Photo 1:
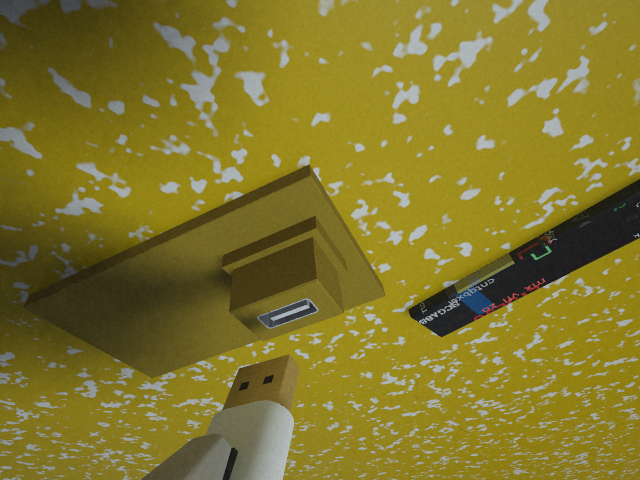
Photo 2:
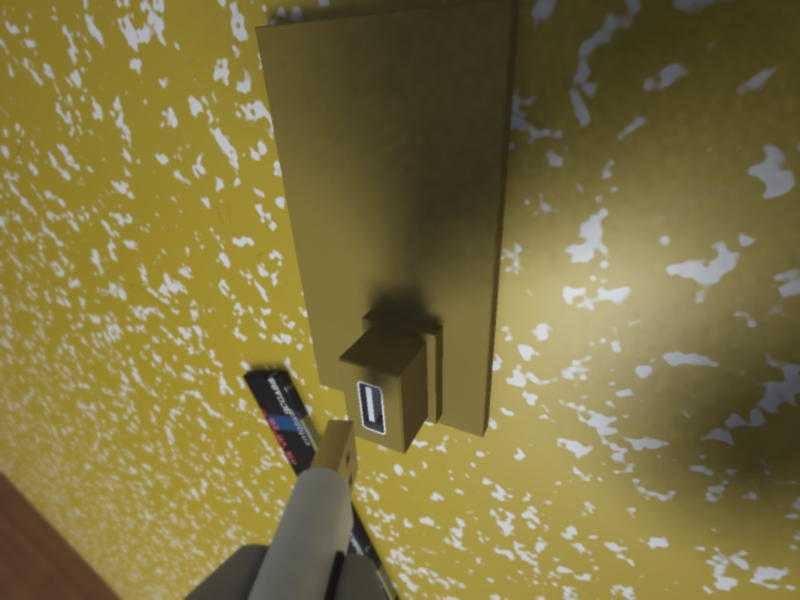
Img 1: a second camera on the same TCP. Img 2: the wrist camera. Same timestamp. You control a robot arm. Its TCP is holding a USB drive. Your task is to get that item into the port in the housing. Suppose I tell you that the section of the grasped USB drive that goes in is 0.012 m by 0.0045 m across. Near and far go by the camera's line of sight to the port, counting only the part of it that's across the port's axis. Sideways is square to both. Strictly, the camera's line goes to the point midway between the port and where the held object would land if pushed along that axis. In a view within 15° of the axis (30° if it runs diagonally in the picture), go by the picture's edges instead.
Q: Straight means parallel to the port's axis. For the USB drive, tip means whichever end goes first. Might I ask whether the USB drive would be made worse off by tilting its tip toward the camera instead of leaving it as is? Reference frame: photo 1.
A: No
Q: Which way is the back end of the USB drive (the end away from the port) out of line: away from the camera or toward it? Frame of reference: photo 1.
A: Toward it
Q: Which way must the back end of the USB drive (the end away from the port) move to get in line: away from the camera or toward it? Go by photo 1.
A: Away from the camera
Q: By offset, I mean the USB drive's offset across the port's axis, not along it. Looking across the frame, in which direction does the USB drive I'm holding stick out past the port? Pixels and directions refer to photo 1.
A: To the left.
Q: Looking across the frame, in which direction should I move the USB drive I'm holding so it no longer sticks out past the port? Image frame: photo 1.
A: To the right.
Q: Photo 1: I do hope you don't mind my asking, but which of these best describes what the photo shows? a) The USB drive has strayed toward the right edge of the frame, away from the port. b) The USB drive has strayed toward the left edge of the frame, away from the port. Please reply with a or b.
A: b
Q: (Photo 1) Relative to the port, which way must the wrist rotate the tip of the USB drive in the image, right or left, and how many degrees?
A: Left, 13 degrees
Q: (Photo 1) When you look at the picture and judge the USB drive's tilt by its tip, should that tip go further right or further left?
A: The tip should go further left.
